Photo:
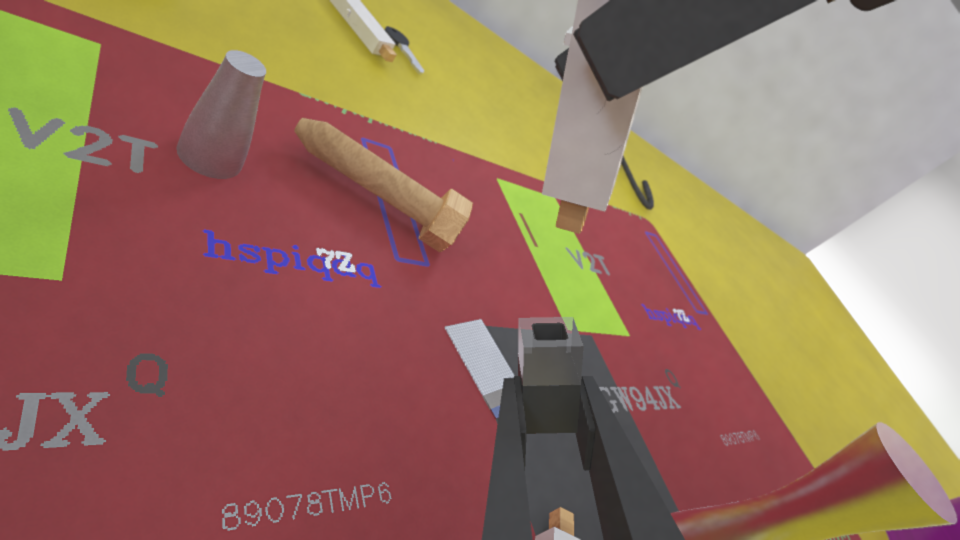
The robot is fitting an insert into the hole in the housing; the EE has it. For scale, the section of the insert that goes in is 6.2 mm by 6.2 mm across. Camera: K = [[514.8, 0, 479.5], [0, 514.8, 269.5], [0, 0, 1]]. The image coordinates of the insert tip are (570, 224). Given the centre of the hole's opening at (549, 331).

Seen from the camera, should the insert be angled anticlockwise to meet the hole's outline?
Yes
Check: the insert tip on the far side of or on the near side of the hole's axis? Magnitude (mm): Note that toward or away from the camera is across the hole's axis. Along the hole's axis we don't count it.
Far side, 17.5 mm
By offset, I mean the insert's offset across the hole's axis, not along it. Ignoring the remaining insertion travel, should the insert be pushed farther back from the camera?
No.
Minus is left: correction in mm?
-3.6 mm
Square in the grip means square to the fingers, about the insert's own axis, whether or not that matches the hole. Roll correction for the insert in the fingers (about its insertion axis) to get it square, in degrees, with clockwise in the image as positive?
-19°
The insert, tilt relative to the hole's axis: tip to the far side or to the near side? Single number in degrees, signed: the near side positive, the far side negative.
-16
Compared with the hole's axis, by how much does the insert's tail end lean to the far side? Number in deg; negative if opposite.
-16
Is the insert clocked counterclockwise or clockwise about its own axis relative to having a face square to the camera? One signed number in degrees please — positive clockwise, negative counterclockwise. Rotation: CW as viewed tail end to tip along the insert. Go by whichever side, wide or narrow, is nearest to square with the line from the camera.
6
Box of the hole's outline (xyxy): [532, 323, 567, 339]
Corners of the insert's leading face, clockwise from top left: (561, 214), (585, 221), (579, 234), (554, 227)
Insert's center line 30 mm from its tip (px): (598, 105)
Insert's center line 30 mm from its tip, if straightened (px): (577, 94)
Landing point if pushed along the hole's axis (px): (566, 297)
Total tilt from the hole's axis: 18°
